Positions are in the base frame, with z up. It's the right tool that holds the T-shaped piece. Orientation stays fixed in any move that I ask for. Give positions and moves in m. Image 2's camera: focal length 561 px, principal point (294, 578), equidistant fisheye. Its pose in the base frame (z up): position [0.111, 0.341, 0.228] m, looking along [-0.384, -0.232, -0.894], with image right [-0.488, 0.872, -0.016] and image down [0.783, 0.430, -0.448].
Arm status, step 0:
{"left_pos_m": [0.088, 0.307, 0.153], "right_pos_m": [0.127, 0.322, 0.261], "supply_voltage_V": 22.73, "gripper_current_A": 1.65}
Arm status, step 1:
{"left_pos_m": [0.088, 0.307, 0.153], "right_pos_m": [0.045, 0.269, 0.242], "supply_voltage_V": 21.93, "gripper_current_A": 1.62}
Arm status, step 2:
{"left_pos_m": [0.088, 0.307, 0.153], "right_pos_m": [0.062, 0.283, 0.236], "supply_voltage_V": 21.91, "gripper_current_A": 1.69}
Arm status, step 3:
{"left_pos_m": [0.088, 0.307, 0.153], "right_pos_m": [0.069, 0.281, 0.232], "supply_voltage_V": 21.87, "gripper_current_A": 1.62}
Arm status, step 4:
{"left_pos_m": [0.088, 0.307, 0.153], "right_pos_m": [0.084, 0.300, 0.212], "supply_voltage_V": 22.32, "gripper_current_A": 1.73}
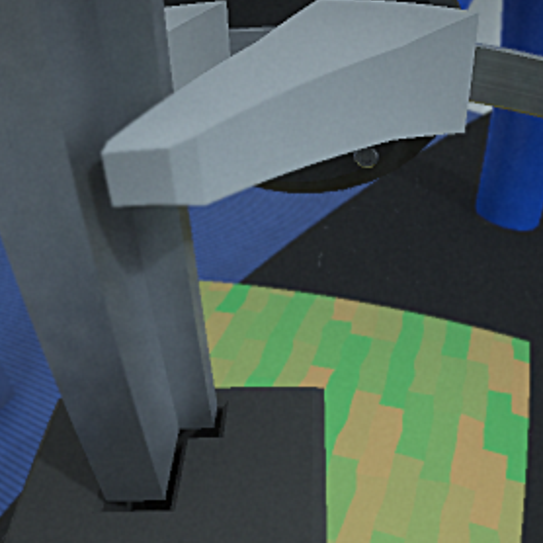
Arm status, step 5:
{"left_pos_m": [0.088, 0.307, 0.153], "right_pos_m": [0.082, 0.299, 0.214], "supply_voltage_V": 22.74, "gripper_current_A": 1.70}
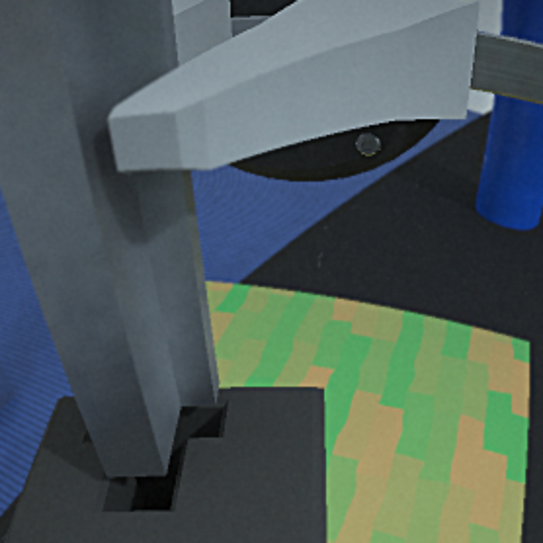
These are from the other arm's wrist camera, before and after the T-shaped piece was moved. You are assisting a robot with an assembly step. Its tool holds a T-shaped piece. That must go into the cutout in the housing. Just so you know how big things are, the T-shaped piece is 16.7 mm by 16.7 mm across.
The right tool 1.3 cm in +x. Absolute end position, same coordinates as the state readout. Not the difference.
[0.095, 0.299, 0.214]
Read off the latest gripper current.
1.70 A
